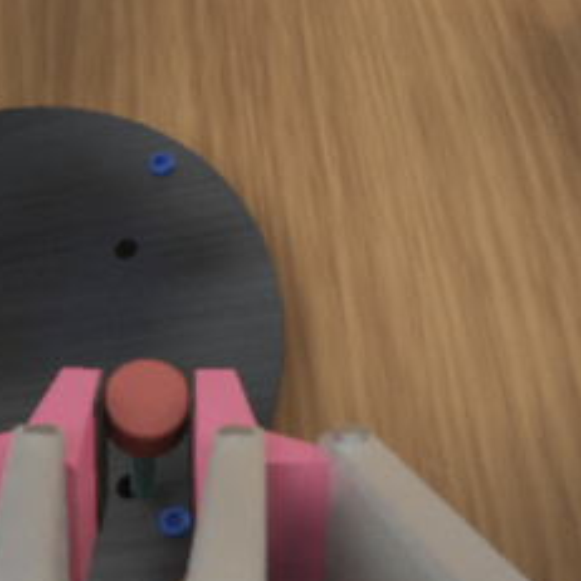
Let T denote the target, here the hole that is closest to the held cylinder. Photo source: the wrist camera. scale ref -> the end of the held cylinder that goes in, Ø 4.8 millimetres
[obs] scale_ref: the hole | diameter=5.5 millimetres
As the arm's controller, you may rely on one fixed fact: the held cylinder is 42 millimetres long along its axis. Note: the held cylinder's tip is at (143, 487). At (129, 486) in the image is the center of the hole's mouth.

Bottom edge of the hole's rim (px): (128, 499)
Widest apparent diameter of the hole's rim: 28 px
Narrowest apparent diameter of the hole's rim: 24 px
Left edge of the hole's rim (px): (115, 487)
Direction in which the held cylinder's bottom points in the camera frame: [-0.04, 0.54, 0.84]
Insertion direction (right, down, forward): [0.24, 0.57, 0.78]
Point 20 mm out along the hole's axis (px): (97, 443)
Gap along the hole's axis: 2.8 mm
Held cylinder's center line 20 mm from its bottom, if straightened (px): (113, 443)
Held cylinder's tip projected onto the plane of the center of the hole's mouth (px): (147, 493)

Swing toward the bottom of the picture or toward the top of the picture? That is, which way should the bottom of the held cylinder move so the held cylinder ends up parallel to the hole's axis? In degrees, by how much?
3 degrees down

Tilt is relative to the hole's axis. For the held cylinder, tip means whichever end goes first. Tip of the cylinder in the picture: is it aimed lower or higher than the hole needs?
higher

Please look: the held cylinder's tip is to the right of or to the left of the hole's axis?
Right

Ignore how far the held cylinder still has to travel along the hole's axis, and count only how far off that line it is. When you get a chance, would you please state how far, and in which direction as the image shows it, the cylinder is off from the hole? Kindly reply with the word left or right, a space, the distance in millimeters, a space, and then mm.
right 3.8 mm

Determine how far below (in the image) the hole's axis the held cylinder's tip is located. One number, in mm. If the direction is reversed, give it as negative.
1.8

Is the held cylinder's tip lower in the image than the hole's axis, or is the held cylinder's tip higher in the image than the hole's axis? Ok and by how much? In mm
1.8 mm lower

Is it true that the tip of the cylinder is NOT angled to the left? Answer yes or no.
no
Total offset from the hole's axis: 4.2 mm
